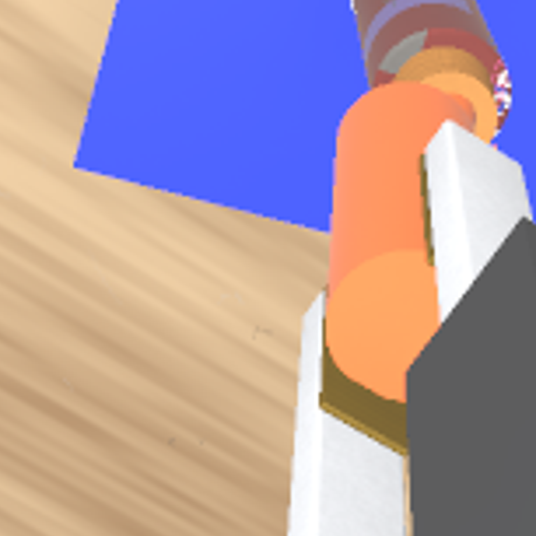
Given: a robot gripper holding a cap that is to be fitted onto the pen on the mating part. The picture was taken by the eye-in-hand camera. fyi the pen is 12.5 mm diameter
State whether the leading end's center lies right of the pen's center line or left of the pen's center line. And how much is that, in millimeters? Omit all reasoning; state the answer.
left, 5.5 mm
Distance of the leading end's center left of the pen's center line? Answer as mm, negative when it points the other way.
+5.5
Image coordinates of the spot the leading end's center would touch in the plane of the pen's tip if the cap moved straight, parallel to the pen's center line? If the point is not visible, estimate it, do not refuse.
[405, 141]
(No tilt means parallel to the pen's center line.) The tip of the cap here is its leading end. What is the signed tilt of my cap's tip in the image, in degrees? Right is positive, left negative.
5°
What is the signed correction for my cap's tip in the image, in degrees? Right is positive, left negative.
-5°
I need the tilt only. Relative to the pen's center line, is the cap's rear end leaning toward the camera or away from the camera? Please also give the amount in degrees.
away, 4°
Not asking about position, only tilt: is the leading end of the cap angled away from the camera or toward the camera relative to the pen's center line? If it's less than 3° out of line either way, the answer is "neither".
toward
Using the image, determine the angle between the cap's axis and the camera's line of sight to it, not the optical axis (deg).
23°
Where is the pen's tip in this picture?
[454, 134]
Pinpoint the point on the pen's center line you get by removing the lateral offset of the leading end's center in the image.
[455, 138]
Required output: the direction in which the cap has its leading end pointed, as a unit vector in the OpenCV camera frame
[-0.07, -0.40, 0.91]
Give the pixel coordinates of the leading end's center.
[406, 145]
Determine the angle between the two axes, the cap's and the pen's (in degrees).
6°
